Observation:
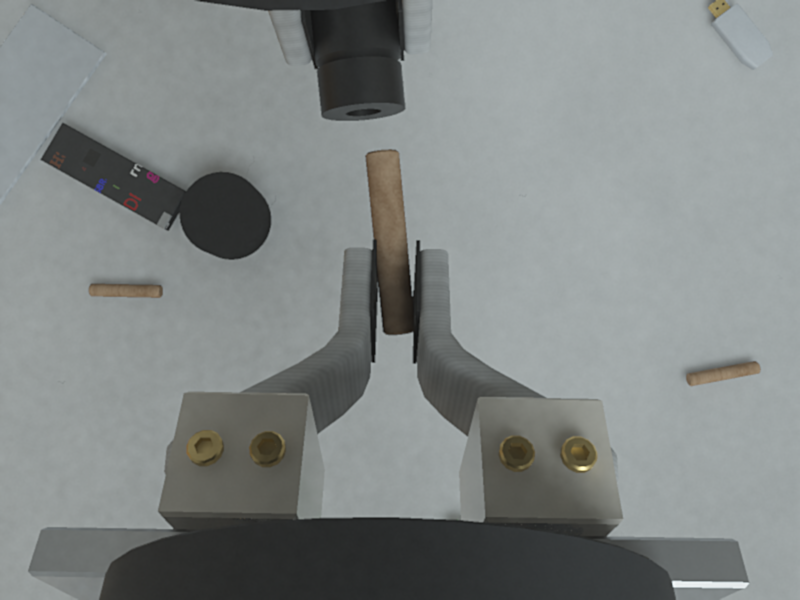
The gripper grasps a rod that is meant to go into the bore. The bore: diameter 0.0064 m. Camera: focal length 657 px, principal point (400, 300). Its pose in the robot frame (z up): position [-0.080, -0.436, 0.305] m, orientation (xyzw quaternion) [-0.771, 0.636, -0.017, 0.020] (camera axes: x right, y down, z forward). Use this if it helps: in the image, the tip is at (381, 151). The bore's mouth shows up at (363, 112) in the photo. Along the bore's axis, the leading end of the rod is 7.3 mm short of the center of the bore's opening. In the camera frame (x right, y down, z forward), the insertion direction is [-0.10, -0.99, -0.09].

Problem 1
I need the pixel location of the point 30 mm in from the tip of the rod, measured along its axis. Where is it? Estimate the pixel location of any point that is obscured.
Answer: (398, 320)
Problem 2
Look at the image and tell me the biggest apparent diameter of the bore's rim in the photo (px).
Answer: 36 px
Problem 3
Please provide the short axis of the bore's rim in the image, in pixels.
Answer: 7 px
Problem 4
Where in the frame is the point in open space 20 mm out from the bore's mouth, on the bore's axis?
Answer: (374, 225)
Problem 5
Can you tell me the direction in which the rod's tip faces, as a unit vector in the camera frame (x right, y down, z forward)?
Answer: [-0.10, -0.99, -0.10]
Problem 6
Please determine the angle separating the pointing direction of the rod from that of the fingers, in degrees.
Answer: 41°
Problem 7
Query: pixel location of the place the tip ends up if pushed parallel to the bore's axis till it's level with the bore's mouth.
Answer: (377, 109)
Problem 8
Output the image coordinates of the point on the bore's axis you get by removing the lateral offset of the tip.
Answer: (367, 154)
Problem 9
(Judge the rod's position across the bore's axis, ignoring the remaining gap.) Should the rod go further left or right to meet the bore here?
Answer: left
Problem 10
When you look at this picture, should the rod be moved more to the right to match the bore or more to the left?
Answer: left
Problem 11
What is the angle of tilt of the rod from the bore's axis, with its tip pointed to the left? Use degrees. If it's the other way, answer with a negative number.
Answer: 0
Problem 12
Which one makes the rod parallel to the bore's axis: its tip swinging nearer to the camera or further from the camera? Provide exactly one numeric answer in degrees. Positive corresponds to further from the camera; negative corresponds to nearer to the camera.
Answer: 0
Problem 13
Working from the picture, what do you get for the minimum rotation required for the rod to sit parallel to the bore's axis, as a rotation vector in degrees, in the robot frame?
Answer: [0, 0, 0]
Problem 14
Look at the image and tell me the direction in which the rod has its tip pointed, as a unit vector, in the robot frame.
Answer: [0.95, 0.28, 0.15]
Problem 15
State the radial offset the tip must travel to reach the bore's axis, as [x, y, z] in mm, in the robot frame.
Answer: [-0.5, 2.5, -1.7]
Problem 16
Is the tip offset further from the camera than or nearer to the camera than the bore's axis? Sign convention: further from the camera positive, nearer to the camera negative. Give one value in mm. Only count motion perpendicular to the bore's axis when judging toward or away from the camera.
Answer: -1.8
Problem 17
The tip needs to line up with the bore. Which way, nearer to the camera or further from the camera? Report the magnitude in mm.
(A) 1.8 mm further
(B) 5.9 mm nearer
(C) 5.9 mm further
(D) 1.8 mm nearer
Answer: A
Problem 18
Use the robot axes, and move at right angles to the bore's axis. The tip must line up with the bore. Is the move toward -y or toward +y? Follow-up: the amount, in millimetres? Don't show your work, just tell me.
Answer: +y, 2.5 mm
